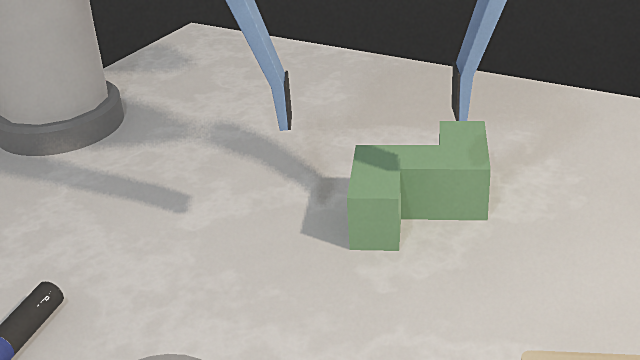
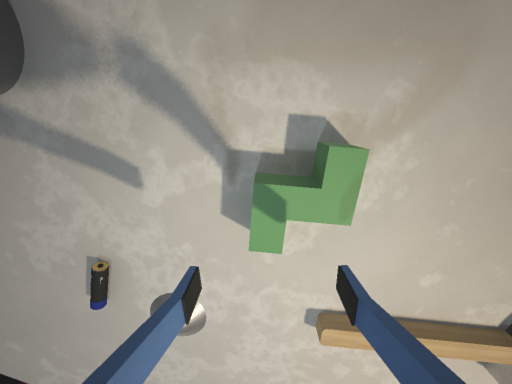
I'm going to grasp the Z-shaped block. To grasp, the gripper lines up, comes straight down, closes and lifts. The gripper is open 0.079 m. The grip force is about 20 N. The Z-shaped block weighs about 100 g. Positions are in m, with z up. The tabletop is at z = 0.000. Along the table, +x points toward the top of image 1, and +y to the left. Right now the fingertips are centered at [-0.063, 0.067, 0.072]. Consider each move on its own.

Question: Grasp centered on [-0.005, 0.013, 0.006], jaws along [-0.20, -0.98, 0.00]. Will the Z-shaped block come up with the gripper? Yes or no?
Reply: Yes

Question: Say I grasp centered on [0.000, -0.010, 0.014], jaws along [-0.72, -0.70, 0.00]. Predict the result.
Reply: It slips out as the fingers close.

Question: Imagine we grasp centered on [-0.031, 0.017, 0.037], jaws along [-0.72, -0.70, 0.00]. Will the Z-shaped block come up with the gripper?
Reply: No

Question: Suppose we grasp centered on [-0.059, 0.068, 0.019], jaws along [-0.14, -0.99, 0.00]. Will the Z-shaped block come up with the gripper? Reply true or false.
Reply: true

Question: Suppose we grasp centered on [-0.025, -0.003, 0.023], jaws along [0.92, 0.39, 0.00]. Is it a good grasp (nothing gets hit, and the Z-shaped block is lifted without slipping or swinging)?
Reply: No.

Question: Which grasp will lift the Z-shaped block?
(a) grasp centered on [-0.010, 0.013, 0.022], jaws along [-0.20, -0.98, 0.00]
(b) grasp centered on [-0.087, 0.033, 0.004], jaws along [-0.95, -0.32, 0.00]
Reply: (a)

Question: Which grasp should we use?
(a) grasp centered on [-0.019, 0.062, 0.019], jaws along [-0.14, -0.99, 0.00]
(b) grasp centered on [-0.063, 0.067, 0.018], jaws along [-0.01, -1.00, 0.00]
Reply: (b)

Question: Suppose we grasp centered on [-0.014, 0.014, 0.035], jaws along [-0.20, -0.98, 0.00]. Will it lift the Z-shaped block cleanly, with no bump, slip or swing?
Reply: No

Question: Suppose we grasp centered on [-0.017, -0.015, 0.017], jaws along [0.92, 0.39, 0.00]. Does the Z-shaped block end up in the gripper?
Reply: No
